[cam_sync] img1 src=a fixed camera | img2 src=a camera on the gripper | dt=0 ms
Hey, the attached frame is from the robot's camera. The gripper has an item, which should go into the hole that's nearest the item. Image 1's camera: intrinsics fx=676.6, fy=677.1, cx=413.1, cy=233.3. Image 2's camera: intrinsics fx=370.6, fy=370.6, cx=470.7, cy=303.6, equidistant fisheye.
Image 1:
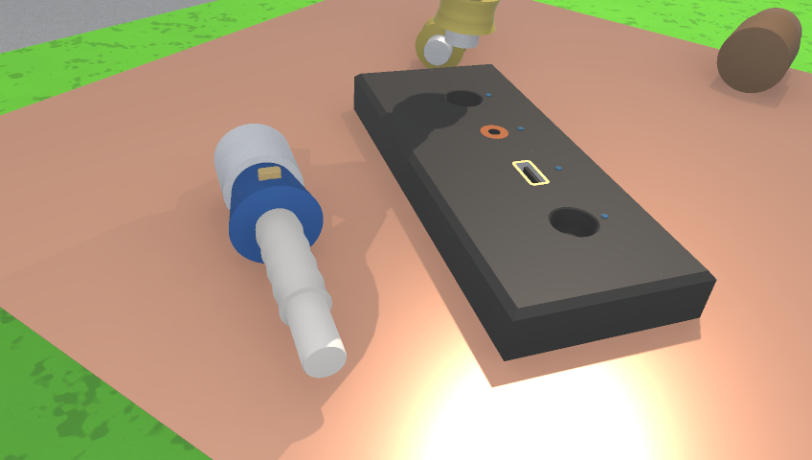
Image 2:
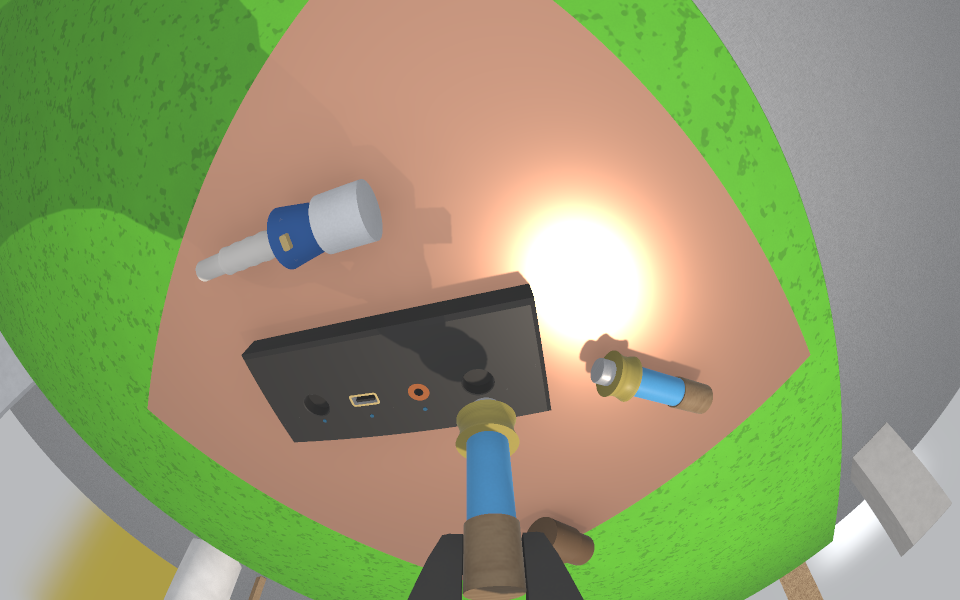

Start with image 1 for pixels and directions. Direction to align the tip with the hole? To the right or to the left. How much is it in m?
0.004 m right
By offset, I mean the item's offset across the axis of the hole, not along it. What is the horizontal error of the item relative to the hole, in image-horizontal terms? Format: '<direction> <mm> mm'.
left 4 mm
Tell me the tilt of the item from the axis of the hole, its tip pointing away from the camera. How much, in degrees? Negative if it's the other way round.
-2
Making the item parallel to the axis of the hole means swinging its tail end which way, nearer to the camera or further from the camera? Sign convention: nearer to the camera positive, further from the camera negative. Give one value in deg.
2
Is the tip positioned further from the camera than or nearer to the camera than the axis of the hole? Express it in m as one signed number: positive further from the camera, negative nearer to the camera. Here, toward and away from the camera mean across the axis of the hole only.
0.002
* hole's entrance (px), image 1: (463, 97)
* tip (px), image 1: (460, 42)
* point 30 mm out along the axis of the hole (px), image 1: (474, 18)
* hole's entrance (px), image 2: (477, 382)
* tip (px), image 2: (485, 408)
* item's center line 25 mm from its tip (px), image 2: (488, 459)
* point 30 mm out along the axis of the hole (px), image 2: (478, 431)
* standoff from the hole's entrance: 0.020 m
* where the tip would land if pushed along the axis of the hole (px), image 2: (484, 377)
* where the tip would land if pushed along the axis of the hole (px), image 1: (454, 94)
